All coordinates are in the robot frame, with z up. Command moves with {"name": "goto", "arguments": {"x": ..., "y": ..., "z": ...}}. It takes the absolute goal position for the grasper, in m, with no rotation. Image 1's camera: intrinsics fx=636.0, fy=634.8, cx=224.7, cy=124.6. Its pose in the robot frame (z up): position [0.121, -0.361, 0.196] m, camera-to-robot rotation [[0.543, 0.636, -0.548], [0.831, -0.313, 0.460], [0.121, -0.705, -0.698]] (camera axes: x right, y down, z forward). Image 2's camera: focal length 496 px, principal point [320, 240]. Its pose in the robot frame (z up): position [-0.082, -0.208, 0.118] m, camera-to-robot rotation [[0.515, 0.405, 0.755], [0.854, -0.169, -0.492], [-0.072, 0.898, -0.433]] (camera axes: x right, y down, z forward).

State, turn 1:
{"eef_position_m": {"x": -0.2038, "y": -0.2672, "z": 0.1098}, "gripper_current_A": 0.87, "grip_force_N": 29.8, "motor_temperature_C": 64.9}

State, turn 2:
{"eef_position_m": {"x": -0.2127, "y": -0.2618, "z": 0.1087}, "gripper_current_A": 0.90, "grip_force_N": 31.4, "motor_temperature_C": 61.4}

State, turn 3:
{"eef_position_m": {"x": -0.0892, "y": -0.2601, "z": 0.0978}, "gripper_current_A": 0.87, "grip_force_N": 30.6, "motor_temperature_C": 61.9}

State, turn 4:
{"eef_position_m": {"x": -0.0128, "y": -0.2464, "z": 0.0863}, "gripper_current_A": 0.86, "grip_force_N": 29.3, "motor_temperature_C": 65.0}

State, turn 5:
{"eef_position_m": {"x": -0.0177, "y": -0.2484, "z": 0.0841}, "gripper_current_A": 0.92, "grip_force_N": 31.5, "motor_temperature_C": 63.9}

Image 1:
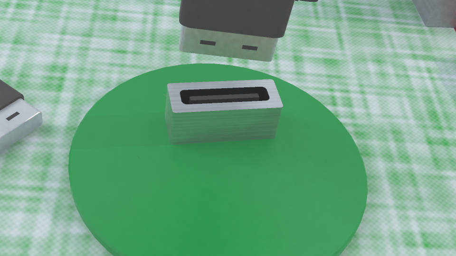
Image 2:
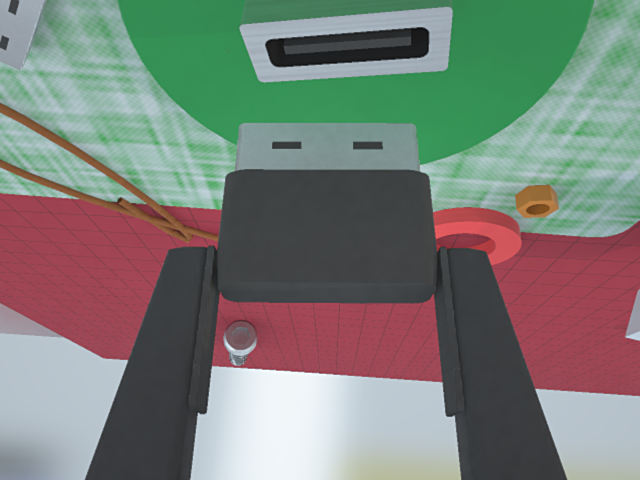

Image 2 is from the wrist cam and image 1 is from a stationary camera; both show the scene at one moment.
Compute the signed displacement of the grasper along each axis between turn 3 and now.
{"x": 0.0715, "y": 0.0117, "z": -0.0137}
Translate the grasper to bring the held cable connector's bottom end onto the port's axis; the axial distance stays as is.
{"name": "goto", "arguments": {"x": -0.0172, "y": -0.2458, "z": 0.0841}}
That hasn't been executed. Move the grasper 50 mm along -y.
{"name": "goto", "arguments": {"x": -0.0177, "y": -0.2984, "z": 0.0841}}
